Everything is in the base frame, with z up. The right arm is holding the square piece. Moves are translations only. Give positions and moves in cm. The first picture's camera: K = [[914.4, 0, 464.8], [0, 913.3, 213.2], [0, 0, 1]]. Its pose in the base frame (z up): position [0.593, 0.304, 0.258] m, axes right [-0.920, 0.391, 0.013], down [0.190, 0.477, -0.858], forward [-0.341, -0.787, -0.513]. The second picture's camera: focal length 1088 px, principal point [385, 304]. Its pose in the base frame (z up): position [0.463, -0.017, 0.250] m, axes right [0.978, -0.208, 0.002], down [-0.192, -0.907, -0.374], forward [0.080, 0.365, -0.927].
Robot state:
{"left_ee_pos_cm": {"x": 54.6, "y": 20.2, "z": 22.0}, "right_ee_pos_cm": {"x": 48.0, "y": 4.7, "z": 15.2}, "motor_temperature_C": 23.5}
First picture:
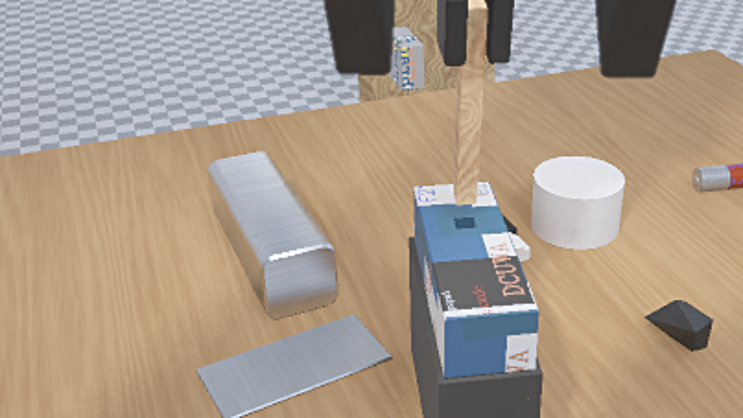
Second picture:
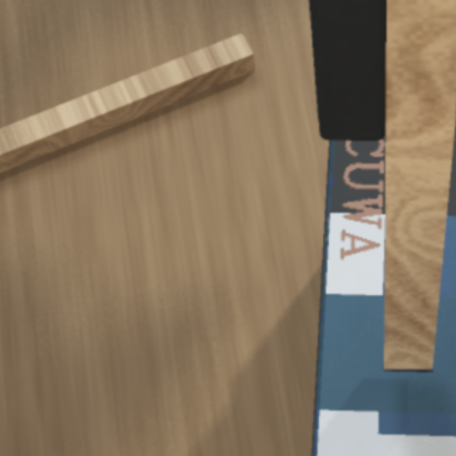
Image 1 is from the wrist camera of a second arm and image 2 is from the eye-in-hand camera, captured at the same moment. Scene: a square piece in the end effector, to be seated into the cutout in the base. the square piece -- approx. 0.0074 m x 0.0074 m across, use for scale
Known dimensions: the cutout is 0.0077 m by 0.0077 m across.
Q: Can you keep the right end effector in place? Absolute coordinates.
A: {"x": 48.0, "y": 4.7, "z": 15.2}
